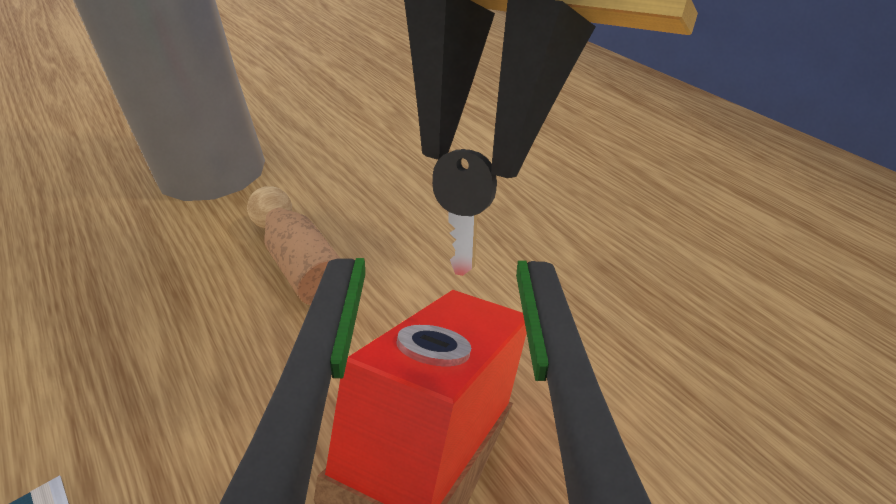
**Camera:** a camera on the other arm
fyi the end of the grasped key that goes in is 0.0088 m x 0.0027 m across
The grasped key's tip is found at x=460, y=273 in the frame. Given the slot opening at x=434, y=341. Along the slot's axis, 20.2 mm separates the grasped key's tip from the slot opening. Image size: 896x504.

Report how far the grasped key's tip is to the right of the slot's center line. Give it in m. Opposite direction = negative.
+0.0037

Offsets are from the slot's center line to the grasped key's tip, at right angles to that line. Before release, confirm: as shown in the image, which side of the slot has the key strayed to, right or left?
Right

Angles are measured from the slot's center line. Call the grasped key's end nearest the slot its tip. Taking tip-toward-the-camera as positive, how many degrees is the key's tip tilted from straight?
-6.6 degrees

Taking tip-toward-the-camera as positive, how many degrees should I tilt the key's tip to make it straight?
6.6 degrees

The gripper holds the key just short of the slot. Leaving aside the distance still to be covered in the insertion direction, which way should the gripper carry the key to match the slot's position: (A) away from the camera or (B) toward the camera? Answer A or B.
B

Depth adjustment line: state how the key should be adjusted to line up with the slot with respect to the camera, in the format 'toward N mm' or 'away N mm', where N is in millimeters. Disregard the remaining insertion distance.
toward 11.3 mm

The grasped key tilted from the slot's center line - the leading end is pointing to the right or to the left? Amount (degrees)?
right, 9.0°
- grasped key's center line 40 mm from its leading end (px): x=465, y=151
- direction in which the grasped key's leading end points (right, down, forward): [-0.03, 0.93, 0.38]
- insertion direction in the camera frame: [-0.19, 0.94, 0.28]
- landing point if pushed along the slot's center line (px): x=448, y=329
